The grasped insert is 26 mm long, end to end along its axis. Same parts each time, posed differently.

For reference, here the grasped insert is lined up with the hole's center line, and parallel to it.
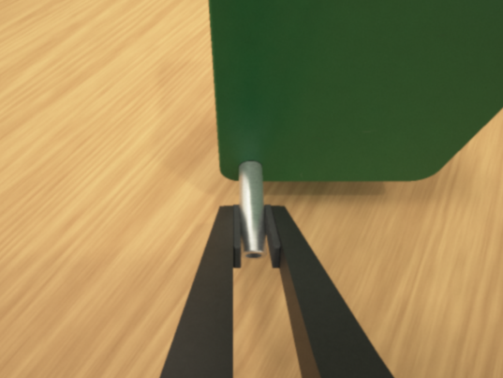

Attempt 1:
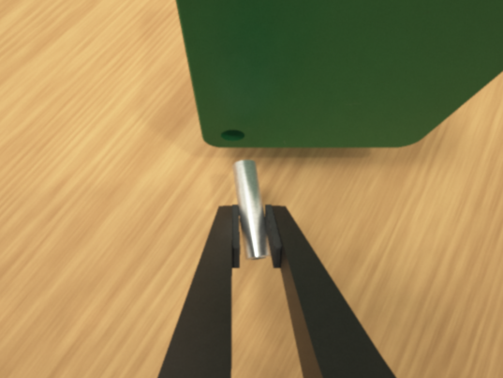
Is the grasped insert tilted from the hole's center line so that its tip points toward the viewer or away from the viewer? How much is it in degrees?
0 deg
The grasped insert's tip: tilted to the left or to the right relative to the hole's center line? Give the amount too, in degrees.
Left, 7 deg
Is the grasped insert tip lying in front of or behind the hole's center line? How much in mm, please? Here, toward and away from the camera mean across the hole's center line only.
Behind, 1.3 mm
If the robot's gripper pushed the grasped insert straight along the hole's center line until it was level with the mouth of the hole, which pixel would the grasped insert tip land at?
(243, 137)
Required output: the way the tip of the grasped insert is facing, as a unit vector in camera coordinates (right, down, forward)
[-0.13, -0.92, 0.38]

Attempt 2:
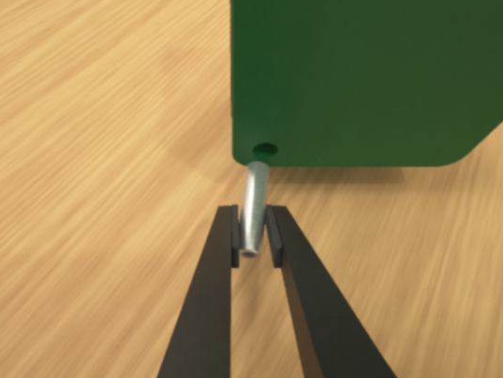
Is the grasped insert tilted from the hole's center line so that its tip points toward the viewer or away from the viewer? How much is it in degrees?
Away, 2 deg
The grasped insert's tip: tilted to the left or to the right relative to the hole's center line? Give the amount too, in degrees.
Right, 8 deg
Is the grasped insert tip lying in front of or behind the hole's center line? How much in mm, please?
Behind, 7.8 mm
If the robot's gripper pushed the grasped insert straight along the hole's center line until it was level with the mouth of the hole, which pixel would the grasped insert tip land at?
(258, 166)
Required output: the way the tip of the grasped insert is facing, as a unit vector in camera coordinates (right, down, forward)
[0.13, -0.82, 0.56]

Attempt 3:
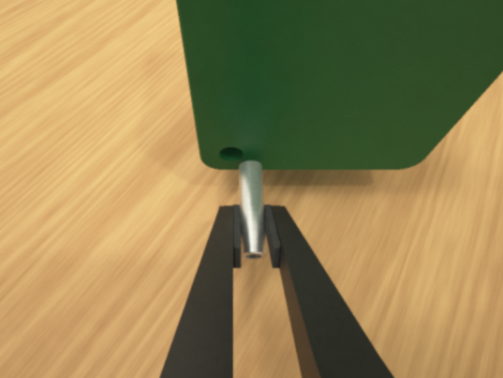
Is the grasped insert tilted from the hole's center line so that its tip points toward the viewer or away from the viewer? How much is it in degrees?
Toward, 2 deg
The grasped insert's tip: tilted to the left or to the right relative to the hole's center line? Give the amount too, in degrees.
0 deg
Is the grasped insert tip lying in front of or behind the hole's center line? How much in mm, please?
Behind, 3.7 mm
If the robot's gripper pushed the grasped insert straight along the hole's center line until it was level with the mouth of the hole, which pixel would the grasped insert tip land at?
(250, 161)
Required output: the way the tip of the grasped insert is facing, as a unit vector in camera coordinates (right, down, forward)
[0.00, -0.86, 0.52]

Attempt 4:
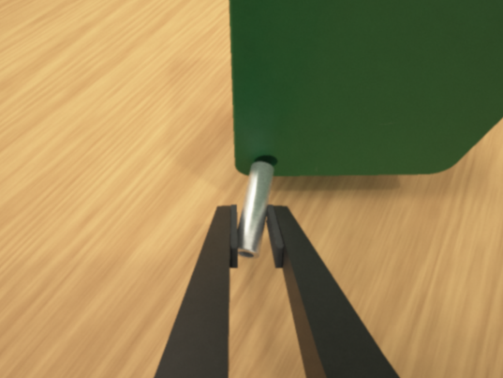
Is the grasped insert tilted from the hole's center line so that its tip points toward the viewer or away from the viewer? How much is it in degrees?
Away, 2 deg
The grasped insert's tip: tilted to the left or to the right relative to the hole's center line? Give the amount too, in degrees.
Right, 12 deg
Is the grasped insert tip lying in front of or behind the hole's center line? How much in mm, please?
Behind, 0.7 mm
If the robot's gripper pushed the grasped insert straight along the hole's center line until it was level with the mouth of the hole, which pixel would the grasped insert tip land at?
(262, 163)
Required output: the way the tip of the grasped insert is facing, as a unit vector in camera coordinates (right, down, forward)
[0.21, -0.81, 0.55]

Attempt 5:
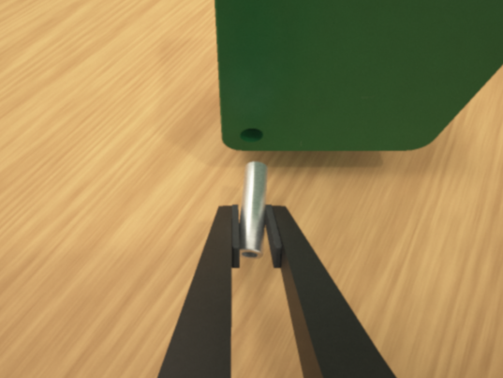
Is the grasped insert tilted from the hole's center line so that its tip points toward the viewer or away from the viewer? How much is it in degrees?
Away, 4 deg
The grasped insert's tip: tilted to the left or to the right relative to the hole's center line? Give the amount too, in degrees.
Right, 6 deg
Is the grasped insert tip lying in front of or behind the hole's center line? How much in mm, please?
Behind, 3.1 mm
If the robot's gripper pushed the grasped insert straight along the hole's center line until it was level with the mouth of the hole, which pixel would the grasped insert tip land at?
(255, 141)
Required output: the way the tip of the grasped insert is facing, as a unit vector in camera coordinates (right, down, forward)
[0.11, -0.81, 0.57]

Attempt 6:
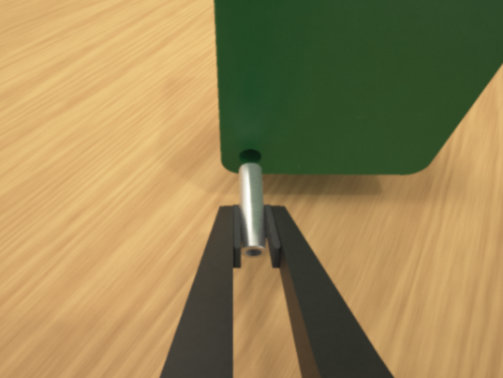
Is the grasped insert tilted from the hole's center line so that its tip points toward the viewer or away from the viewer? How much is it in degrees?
0 deg
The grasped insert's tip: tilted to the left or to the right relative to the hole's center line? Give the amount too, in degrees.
0 deg
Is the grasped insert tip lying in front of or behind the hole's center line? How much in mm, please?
Behind, 0.1 mm
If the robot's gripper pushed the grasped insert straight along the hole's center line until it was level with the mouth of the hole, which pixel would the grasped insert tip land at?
(249, 157)
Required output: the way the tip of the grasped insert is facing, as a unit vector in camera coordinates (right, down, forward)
[0.00, -0.76, 0.65]

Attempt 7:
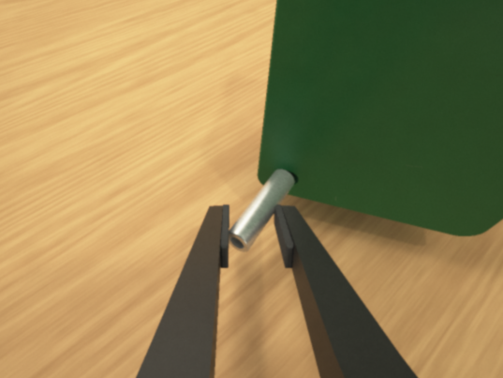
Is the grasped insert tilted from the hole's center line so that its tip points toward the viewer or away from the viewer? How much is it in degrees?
Away, 6 deg
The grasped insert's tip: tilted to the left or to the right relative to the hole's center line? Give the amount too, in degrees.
Right, 17 deg
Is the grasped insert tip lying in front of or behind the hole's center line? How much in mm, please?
In front, 1.5 mm
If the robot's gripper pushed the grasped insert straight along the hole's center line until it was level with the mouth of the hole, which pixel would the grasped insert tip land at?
(284, 174)
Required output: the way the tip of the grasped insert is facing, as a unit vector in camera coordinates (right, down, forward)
[0.54, -0.58, 0.60]
